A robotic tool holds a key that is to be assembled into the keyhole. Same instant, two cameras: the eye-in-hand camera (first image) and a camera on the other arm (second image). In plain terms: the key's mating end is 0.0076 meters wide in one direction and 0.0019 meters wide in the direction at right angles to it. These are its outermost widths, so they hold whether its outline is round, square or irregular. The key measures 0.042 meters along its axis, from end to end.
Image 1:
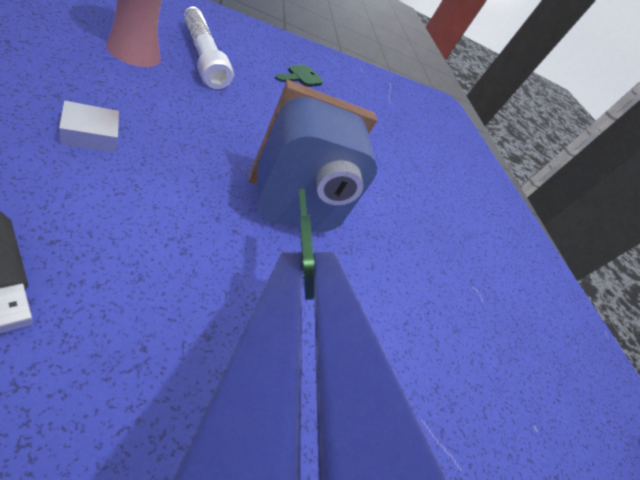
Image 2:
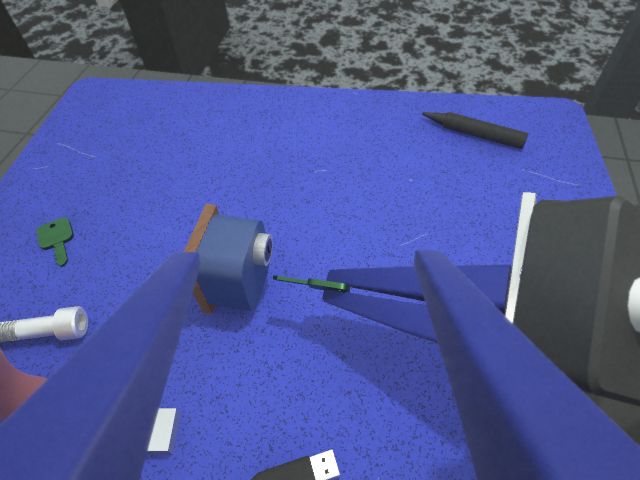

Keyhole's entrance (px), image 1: (340, 188)
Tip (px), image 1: (301, 191)
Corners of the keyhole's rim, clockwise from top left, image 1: (342, 180), (348, 182), (338, 196), (332, 195)
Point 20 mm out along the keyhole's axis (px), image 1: (346, 226)
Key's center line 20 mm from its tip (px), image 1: (304, 232)
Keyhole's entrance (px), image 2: (268, 250)
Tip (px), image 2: (273, 277)
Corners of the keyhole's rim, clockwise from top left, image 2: (268, 244), (270, 252), (268, 256), (266, 247)
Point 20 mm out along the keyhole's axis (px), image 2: (302, 255)
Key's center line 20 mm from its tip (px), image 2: (309, 283)
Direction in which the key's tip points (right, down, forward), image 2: [-0.98, -0.14, 0.13]
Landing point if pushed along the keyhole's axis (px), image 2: (260, 275)
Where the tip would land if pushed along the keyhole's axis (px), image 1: (300, 177)
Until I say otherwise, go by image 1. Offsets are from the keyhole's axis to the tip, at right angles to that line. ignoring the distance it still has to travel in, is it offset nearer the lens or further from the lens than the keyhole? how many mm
nearer the lens, 8.7 mm
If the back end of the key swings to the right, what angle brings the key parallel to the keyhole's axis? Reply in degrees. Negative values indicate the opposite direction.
0
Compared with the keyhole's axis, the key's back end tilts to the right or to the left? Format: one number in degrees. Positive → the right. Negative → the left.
0
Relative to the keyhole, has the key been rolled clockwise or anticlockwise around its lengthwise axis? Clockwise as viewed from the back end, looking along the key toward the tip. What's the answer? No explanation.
Anticlockwise
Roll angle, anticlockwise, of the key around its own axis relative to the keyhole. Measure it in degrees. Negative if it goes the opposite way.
24
